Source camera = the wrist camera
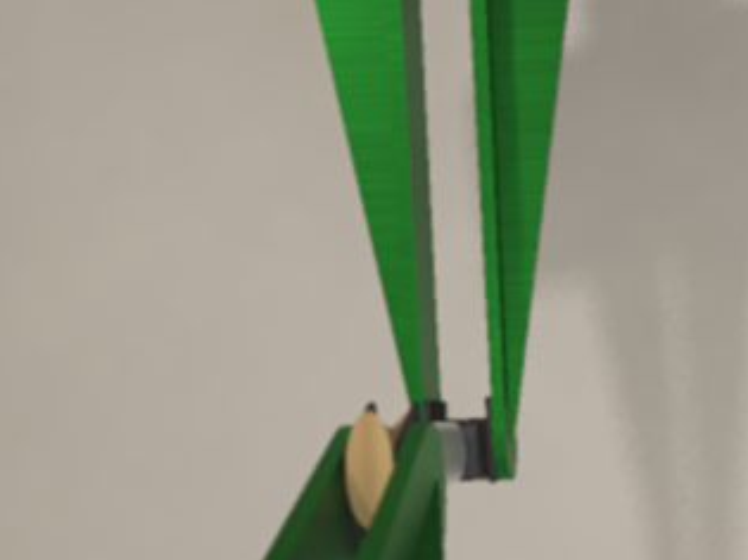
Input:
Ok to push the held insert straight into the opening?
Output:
Yes. It's lined up and straight, so slide it straight in.
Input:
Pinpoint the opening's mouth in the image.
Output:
(456, 451)
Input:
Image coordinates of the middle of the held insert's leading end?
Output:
(457, 451)
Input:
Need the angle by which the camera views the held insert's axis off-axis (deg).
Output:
9°
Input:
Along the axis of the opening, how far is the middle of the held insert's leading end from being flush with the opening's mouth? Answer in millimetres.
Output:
Unclear when looking along the axis: about 0 to 5 mm. A look from the side would help.
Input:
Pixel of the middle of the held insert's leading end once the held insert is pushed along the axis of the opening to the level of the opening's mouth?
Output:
(457, 451)
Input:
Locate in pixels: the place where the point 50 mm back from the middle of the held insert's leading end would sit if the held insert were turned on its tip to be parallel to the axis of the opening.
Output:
(409, 461)
